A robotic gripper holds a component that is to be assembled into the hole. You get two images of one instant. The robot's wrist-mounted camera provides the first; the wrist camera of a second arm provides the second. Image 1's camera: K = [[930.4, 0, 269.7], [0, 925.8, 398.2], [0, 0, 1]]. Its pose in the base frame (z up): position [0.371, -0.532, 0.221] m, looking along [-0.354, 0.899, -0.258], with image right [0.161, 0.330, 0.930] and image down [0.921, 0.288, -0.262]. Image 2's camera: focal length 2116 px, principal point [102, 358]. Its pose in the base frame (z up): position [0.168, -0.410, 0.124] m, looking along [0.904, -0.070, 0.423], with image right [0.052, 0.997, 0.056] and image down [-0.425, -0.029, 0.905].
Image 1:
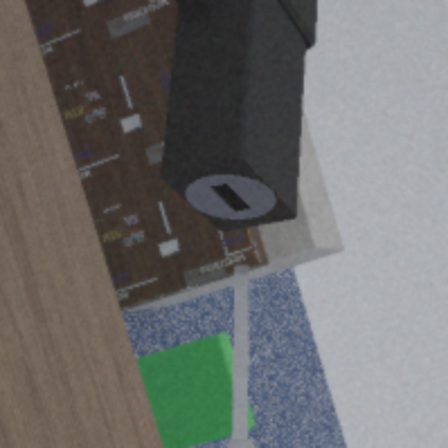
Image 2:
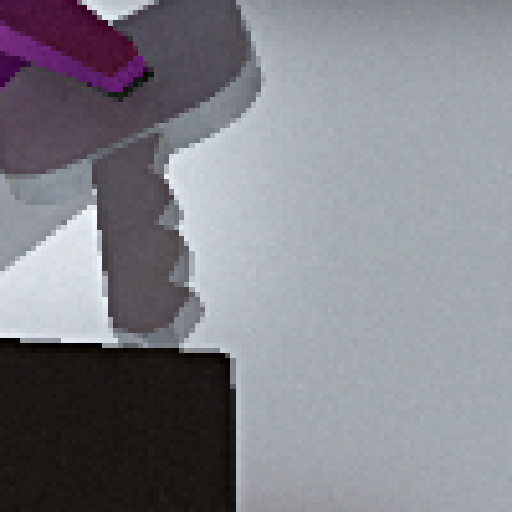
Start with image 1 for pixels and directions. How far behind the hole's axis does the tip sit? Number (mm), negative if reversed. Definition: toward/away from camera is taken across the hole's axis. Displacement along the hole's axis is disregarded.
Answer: 4.1
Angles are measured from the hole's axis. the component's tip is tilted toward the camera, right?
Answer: no
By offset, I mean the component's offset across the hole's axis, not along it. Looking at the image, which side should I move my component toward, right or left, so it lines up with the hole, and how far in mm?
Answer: Left, 2.3 mm
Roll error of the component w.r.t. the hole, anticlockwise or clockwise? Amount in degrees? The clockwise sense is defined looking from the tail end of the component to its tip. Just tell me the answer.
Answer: 28° clockwise
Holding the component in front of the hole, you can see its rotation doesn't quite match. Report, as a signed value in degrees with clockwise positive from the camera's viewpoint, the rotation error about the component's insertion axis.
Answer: +28 degrees
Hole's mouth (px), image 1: [230, 197]
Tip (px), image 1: [241, 269]
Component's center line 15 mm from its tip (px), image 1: [240, 360]
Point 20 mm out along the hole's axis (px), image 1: [220, 326]
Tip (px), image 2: [163, 340]
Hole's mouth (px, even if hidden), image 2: [91, 420]
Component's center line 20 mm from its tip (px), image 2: [142, 207]
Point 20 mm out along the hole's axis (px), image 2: [102, 249]
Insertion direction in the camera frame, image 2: [-0.04, 0.62, -0.78]
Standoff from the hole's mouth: 9.3 mm
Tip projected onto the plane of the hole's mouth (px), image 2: [161, 424]
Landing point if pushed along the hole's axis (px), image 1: [245, 212]
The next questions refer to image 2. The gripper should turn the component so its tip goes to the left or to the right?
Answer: So the tip goes to the left.
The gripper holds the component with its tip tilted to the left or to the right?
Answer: The tip is tilted to the right.
